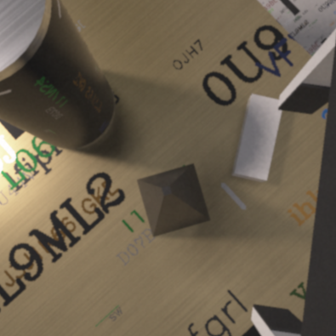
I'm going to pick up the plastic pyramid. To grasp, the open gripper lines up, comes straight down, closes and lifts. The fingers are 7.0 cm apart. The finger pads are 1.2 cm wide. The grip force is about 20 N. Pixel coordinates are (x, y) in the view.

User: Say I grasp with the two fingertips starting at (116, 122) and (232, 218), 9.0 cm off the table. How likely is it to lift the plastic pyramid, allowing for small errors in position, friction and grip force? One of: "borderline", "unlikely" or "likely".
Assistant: unlikely
